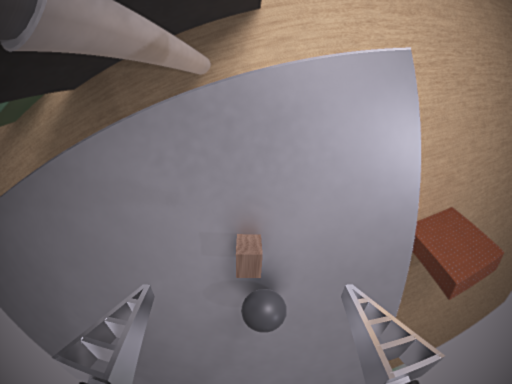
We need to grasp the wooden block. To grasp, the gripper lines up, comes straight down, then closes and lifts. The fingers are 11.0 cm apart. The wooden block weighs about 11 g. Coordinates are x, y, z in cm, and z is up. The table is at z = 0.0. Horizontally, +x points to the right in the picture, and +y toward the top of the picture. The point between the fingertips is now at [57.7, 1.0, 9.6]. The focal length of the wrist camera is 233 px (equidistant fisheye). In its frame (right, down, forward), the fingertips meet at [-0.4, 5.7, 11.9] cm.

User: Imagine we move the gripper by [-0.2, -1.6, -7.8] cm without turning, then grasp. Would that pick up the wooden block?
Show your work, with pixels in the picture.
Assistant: Open fingertips: [182, 235] and [308, 236]
Their height above the table: 1.8 cm
Way in: clear.
Between the pads: nothing. They close 0.5 cm to the side of it.
Answer: No
